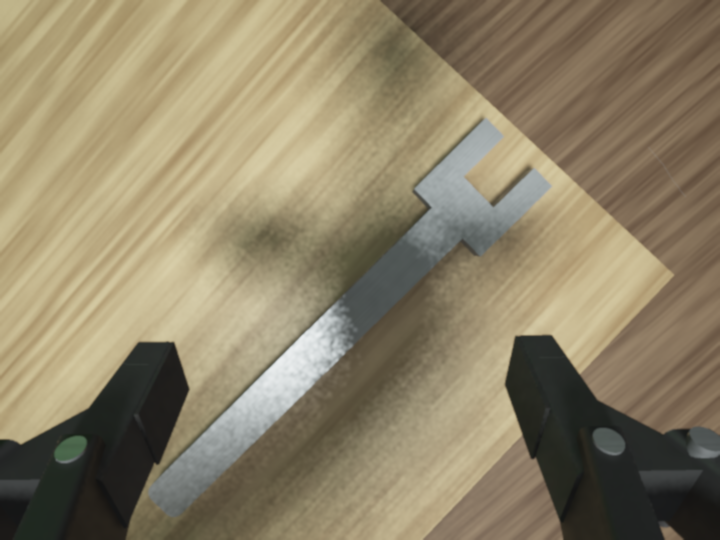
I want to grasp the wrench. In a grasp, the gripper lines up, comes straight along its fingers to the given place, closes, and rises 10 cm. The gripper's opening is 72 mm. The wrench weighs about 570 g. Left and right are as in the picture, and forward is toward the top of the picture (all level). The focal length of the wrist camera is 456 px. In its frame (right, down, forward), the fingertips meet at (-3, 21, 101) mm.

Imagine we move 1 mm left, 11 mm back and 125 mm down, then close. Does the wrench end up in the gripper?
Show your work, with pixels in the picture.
Open fingertips: (281, 320) and (426, 317)
Their height above the table: 9 mm
Way in: clear.
The fingers overlap it by 8 mm from their tips.
They meet a corner or a slope.
That's too steep for friction to hold.
Answer: No

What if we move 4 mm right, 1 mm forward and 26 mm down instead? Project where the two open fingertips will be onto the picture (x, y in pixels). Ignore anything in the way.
(233, 338) and (492, 333)

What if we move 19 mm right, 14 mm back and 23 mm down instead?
(286, 393) and (550, 388)

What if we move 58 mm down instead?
(248, 321) and (455, 318)

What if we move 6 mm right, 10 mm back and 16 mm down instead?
(231, 387) and (511, 382)
